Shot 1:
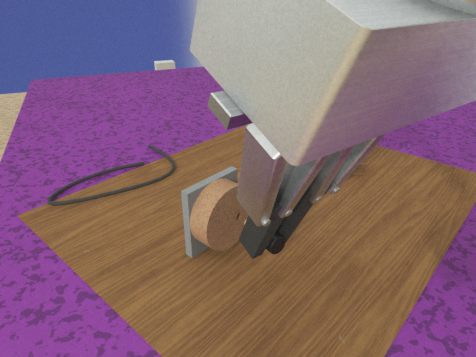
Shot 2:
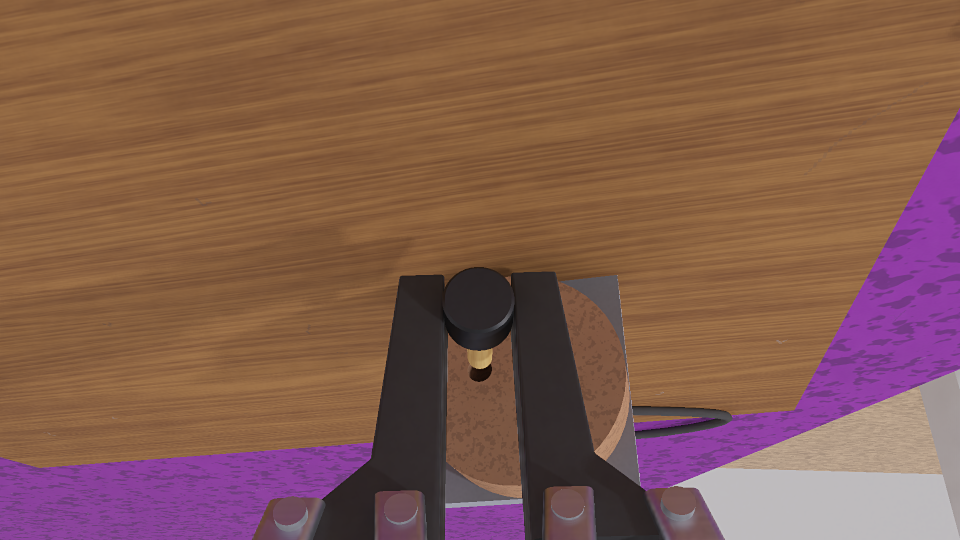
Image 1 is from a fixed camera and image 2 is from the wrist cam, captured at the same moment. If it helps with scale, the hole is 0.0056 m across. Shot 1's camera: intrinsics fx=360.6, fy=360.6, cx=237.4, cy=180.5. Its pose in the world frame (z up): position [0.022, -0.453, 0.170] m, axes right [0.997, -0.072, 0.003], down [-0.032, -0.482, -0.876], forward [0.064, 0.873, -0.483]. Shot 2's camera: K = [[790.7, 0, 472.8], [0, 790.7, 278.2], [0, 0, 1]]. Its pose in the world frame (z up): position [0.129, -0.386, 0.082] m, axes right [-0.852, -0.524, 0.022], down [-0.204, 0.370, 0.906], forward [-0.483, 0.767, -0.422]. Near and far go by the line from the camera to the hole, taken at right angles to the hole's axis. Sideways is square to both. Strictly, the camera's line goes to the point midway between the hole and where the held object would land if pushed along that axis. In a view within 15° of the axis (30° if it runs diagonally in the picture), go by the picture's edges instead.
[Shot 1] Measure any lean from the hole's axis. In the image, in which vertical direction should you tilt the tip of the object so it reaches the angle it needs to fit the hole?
Down

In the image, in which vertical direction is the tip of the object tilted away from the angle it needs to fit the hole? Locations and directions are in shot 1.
Up

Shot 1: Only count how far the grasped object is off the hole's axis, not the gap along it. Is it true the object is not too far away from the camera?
Yes

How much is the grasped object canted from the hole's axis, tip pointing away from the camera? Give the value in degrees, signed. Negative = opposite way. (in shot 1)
9

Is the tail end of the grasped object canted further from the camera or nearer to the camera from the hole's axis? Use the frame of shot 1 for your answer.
Nearer

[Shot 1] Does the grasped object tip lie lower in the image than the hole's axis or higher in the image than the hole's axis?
Lower

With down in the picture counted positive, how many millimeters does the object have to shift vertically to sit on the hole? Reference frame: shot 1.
-1.2 mm
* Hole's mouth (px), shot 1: [239, 216]
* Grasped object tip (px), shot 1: [247, 222]
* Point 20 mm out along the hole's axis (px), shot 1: [261, 227]
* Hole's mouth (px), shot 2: [479, 369]
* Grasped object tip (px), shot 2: [479, 357]
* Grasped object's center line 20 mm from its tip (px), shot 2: [478, 322]
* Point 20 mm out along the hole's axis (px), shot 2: [458, 339]
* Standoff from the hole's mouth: 8.8 mm
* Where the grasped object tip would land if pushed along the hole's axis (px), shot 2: [488, 369]
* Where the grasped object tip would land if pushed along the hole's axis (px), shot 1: [237, 217]

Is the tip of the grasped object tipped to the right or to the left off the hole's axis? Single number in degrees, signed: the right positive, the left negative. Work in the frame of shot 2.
-12
